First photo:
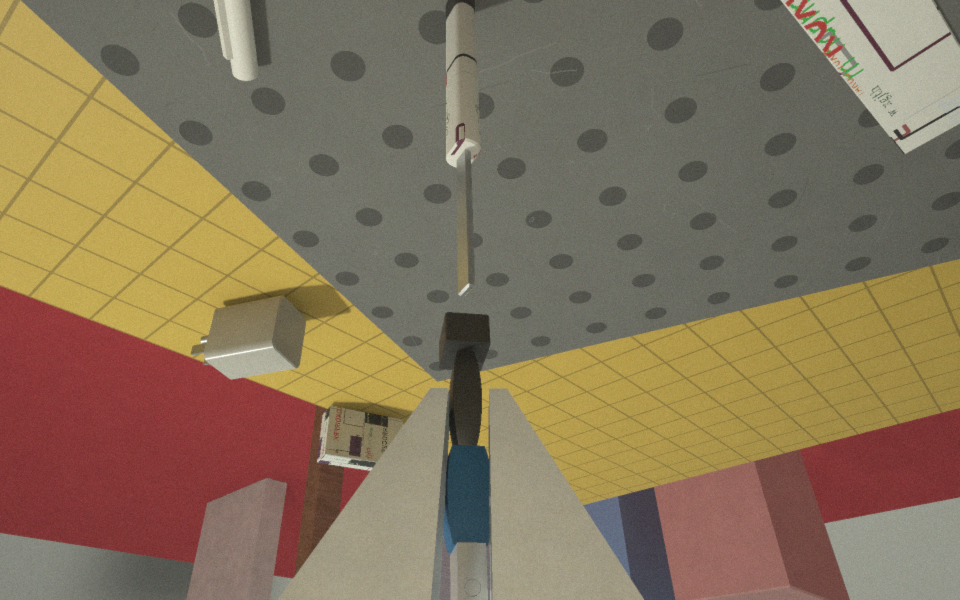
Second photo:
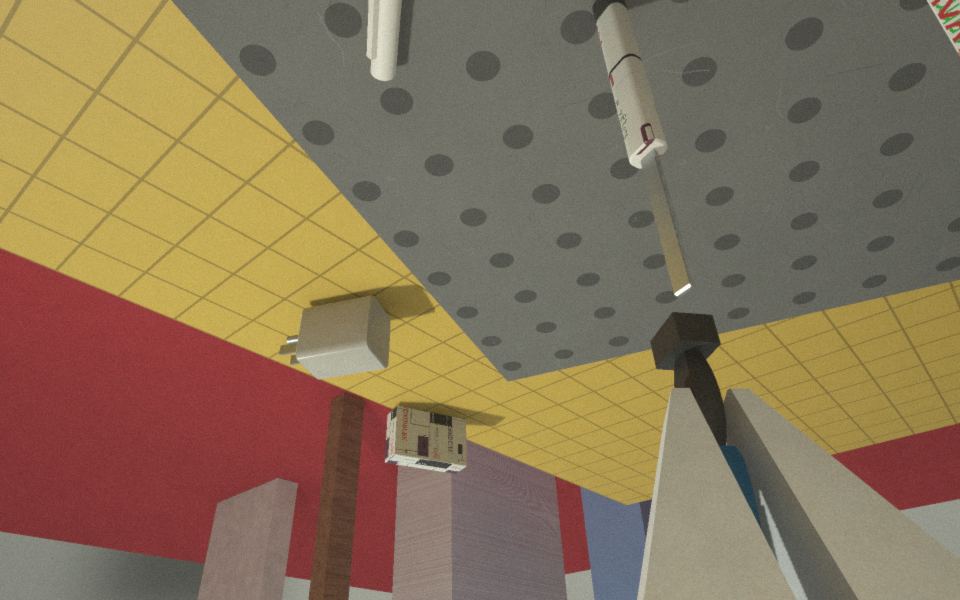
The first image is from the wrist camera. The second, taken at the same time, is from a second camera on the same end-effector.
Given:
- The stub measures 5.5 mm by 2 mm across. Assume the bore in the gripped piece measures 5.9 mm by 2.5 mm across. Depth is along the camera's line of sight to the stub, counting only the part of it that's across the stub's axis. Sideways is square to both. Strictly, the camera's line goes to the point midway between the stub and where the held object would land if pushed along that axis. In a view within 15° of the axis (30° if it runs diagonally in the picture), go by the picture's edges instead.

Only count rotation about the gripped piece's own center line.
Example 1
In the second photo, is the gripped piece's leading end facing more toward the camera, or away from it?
away
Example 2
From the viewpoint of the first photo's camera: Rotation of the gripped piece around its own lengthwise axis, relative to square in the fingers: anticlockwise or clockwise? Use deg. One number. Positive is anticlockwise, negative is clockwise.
-9
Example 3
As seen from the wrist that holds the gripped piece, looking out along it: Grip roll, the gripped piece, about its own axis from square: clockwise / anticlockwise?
clockwise
